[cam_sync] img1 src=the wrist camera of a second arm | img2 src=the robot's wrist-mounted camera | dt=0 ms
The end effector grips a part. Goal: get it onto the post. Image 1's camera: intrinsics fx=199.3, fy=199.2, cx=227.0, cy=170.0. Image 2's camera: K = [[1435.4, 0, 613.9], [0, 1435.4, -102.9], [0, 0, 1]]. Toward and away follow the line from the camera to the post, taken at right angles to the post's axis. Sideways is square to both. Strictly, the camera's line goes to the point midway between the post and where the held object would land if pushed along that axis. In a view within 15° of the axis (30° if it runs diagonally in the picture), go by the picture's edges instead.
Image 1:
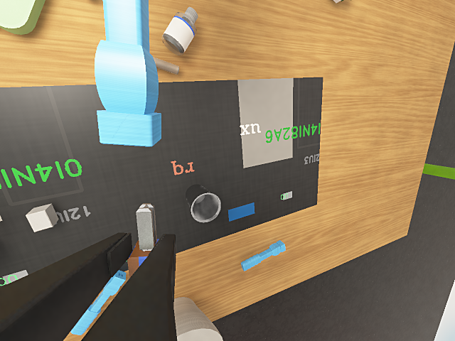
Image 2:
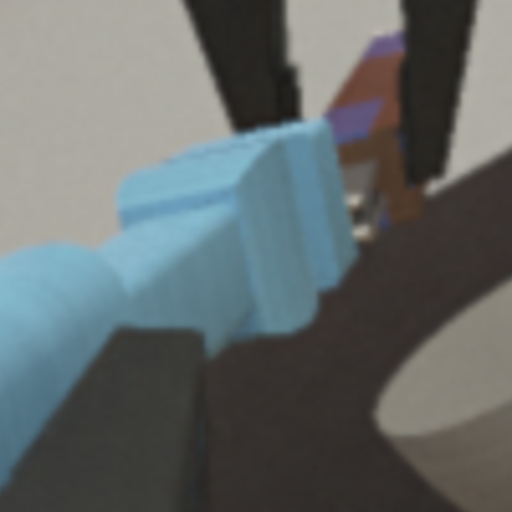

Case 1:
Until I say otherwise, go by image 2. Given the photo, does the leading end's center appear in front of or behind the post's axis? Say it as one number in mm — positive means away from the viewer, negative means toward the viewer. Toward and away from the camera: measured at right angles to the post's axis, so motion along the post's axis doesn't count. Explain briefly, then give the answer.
Image 2: leading end at [272, 203], post at [343, 225]
Image 1: leading end at [134, 140], post at [145, 205]
Let g be the gap along the axis, d the offset away from image 2's camera, and s the offset to the right in image 2
s ≈ -7.8 mm
In image 2 it looks 0.7 mm out along the axis: 0.3 g + 0.95 d + 0.07 s = 0.7
In image 1 it looks 21.2 mm out along the axis: 0.92 g + 0.22 d + 0.32 s = 21.2
Solving: g = 27.5 mm, d = -7.4 mm
Answer: -7.4
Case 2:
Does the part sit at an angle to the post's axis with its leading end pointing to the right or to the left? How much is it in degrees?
Right, 6°
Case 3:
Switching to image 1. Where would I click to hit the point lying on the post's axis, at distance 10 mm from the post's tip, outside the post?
[143, 182]
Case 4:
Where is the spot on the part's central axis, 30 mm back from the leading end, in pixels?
[128, 33]
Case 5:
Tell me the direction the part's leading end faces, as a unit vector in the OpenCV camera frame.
[-0.10, 0.95, 0.31]
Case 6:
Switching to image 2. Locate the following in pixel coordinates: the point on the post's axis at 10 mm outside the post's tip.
[332, 250]
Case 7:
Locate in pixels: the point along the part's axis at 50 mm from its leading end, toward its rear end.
[78, 364]
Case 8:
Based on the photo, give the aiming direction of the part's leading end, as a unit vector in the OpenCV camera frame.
[0.01, 0.01, 1.00]
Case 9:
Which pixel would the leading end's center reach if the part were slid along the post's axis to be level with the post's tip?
[312, 141]
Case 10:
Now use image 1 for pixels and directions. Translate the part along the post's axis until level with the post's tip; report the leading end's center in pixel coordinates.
[141, 218]
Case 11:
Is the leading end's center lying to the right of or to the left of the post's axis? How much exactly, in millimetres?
Left, 1.8 mm
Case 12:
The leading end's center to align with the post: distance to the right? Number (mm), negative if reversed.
1.8
